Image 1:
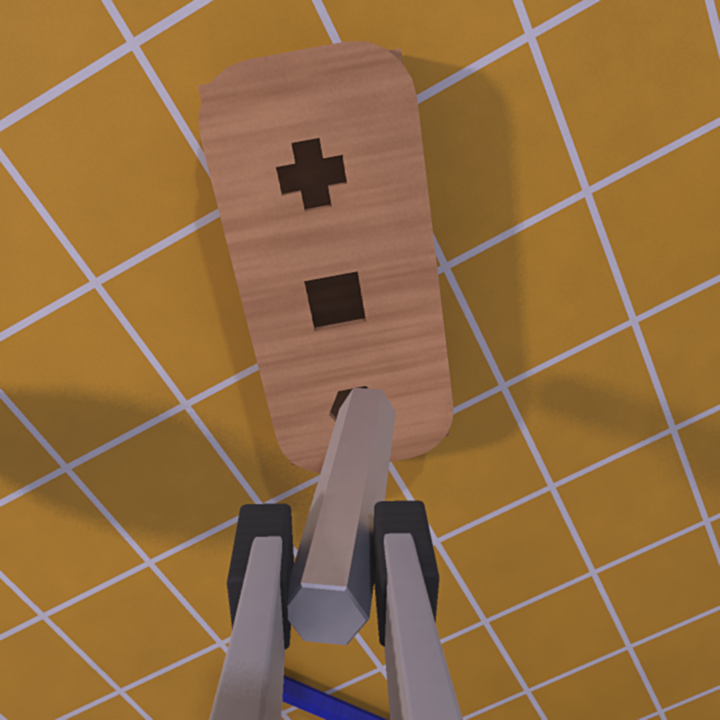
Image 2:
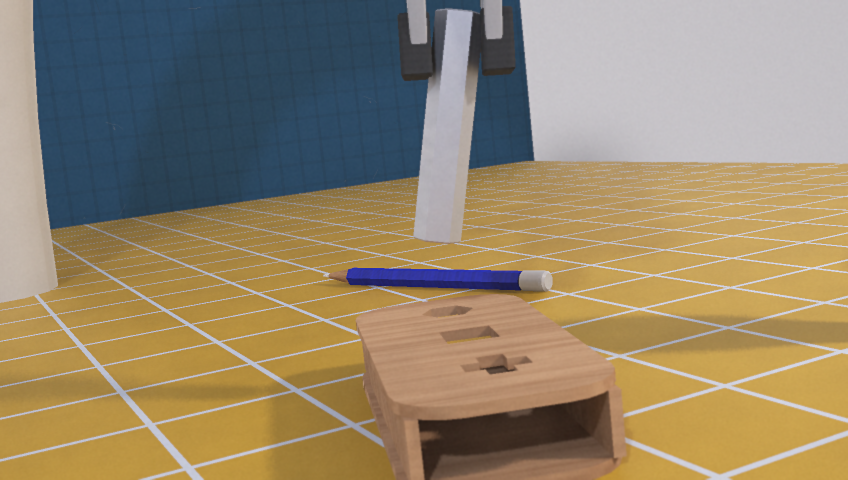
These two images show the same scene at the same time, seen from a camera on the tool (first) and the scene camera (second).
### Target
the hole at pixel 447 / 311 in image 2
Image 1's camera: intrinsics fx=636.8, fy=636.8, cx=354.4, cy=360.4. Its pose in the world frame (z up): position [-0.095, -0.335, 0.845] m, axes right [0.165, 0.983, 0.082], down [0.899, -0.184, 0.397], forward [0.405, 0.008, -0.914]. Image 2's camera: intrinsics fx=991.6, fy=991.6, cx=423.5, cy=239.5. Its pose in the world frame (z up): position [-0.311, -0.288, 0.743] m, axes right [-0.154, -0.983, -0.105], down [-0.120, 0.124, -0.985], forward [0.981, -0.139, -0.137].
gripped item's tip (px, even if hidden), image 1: (367, 409)
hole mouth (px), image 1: (356, 409)
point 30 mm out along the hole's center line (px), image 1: (366, 464)
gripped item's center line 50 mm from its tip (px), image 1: (340, 540)
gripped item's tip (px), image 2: (436, 240)
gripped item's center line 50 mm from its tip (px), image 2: (453, 73)
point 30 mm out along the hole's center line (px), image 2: (437, 218)
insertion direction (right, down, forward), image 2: [0.11, 0.98, 0.14]
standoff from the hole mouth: 24.9 mm
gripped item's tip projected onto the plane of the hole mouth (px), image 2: (445, 320)
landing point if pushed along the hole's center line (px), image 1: (359, 369)
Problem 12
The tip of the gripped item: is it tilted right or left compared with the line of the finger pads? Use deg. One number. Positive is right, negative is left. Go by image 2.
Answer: -9
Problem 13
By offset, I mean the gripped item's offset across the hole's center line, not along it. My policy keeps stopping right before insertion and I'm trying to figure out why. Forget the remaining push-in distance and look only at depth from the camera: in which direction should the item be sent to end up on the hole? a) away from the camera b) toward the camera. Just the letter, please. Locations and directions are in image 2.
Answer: a
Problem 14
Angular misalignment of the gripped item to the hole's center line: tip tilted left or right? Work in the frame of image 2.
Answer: left
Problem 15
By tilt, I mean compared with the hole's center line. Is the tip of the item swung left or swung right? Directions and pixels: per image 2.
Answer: It's swung left.
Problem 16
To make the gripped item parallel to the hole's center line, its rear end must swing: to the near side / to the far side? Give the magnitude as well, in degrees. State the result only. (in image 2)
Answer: near side, 1°
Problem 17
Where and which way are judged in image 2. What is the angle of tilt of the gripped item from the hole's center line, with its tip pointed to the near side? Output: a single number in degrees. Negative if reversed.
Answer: 1
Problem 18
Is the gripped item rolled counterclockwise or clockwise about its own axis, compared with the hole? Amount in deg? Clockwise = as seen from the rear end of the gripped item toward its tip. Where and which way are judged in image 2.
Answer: clockwise, 10°
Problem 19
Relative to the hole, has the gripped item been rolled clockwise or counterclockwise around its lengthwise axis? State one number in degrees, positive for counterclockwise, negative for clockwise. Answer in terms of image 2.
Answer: -10
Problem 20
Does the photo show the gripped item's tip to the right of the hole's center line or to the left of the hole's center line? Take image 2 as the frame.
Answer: left
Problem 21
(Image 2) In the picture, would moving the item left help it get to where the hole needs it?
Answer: No
